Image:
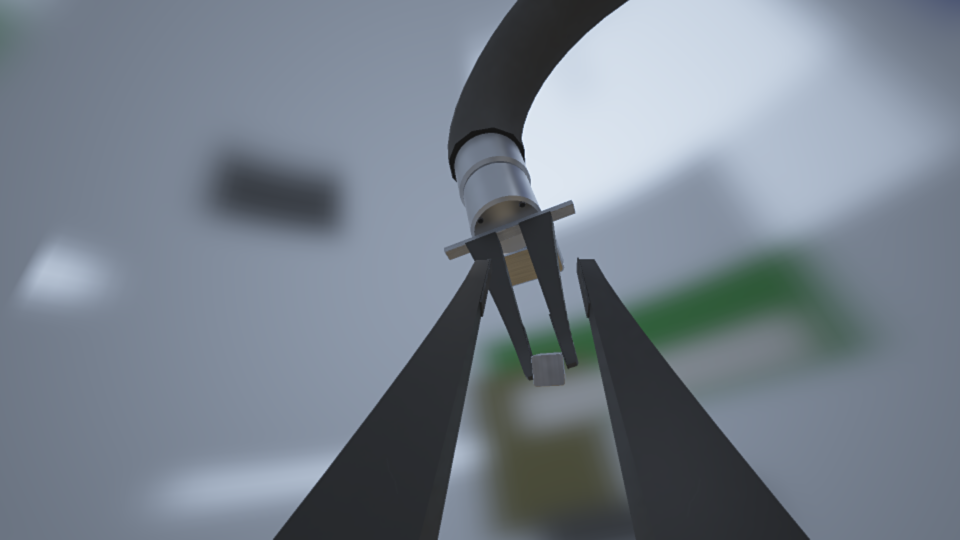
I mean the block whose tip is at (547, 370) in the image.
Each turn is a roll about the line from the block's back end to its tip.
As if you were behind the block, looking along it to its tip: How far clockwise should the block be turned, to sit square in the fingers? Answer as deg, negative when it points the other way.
13
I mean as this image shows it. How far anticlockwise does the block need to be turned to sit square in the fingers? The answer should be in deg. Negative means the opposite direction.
13
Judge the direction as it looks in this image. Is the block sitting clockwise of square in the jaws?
yes
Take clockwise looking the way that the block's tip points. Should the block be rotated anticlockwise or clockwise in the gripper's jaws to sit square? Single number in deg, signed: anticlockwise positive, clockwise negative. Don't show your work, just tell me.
-13
